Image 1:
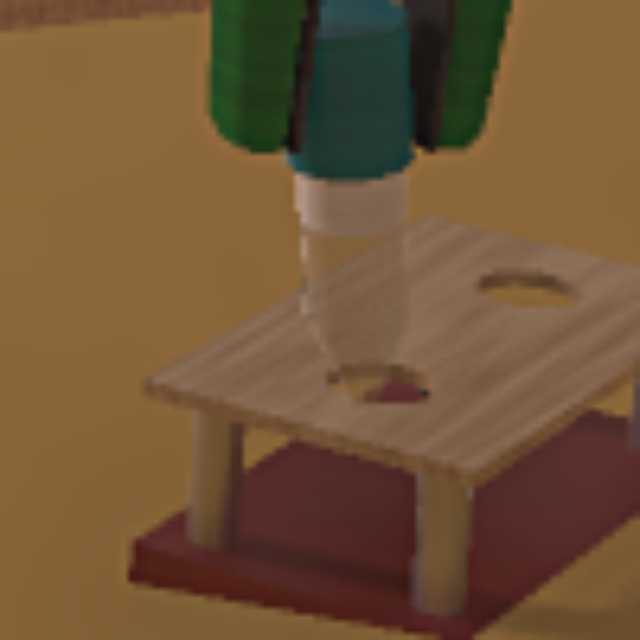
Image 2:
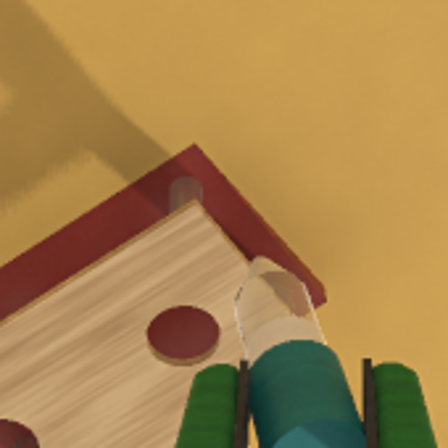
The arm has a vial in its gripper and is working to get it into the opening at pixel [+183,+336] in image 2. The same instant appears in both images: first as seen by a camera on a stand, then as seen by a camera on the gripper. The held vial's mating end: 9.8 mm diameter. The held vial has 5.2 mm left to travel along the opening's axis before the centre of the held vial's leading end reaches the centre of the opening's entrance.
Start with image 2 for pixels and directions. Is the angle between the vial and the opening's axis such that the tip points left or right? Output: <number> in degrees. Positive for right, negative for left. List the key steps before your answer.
Tip at (259, 264)
30 mm back along its center line: (304, 414)
If it were straight, that would be at (273, 415)
The difference has a component of 30.8 px right
At about 8.79 px/mm, that's 30.8 / 8.79 = 3.5 mm
Its rear end leans asin(3.5 / 30) = 7° that way, so its tip points left
Answer: -7

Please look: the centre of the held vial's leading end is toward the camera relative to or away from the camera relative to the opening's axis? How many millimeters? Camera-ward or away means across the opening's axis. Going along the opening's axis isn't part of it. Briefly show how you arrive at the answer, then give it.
Image 2: tip at (259, 264), opening at (183, 336)
Image 1: tip at (363, 402), opening at (382, 383)
Let g be the gap along the axis, d the offset away from image 2's camera, and s the offset to the right in image 2
s ≈ 10.9 mm
In image 2 it looks -9.3 mm out along the axis: 0.61 g + 0.79 d - 0.04 s = -9.3
In image 1 it looks -1.9 mm out along the axis: 0.93 g + 0.31 d - 0.19 s = -1.9
Solving: g = 5.3 mm, d = -15.3 mm
Answer: Toward, 15.3 mm
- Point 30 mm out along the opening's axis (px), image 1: (400, 84)
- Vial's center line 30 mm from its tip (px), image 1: (346, 96)
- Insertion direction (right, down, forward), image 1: [-0.03, 0.99, 0.17]
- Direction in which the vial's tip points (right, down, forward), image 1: [0.08, 0.98, 0.20]
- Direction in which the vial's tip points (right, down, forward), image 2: [-0.22, -0.41, 0.89]
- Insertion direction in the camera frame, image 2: [-0.11, -0.41, 0.91]
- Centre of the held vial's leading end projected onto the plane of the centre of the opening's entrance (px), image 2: (257, 242)
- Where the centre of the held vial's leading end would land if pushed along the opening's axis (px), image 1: (360, 455)

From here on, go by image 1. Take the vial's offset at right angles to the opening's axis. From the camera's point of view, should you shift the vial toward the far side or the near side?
The far side

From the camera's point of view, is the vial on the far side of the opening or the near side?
The near side
